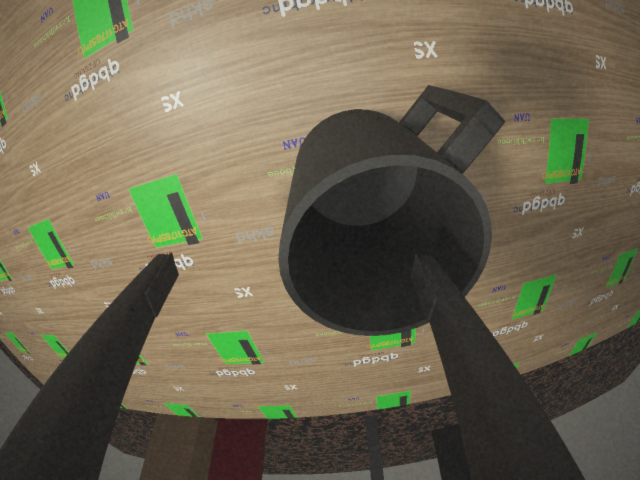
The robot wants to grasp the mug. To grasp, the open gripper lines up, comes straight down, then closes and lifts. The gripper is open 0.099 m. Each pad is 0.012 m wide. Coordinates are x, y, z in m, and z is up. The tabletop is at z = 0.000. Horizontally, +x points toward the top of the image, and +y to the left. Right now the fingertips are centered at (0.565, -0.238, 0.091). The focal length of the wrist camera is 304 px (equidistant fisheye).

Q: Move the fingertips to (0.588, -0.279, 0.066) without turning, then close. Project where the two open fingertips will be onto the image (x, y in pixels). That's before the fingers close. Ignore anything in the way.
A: (270, 187) and (483, 193)

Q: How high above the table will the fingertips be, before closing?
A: 0.066 m

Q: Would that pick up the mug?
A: Yes.

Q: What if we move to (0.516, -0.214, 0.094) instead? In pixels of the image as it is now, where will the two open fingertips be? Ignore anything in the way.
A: (161, 339) and (348, 348)

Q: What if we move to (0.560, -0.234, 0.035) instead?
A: (207, 213) and (378, 213)
